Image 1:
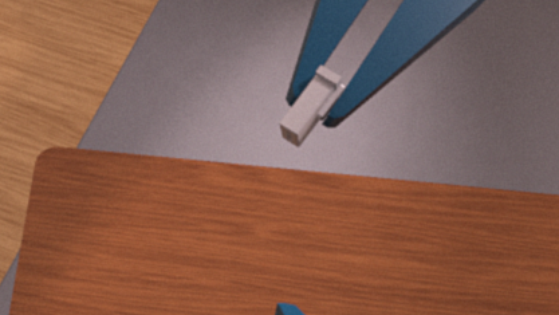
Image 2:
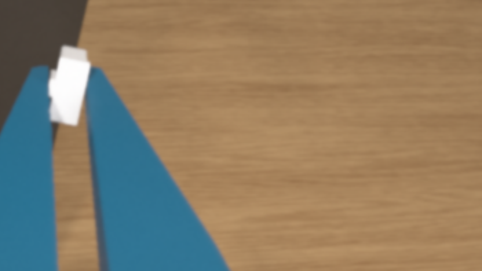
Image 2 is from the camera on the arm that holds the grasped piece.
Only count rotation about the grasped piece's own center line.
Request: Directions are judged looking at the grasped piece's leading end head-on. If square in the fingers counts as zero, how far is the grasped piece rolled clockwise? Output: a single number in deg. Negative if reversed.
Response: -10.6
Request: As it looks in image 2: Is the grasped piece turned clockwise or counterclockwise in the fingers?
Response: Clockwise
